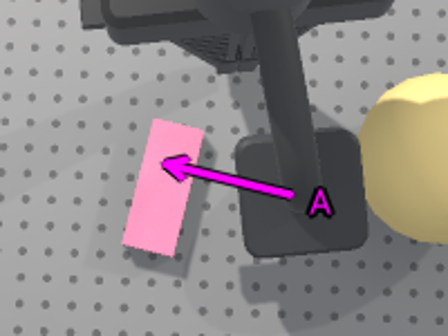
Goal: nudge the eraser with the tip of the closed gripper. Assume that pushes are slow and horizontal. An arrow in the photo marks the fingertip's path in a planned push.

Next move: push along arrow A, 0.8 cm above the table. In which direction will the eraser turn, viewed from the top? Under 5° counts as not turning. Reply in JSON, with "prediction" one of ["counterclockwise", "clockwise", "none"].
{"prediction": "counterclockwise"}
